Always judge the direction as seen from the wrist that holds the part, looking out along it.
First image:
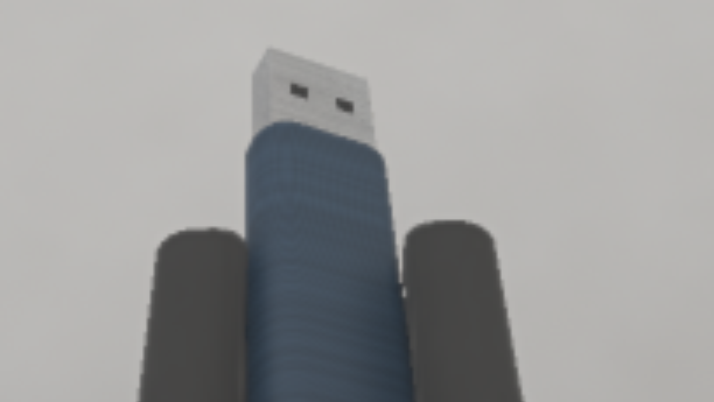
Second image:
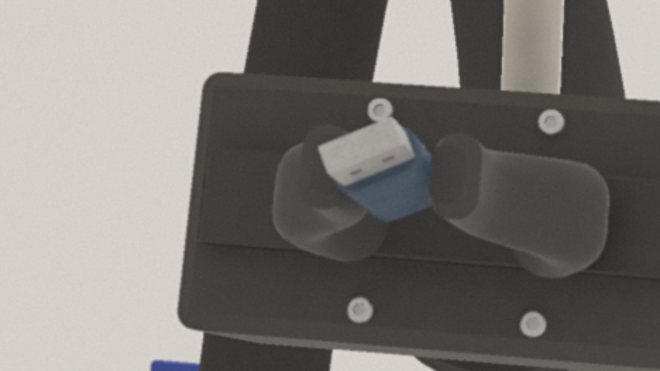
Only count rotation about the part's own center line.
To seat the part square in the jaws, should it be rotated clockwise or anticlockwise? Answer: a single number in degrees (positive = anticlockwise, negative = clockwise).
27
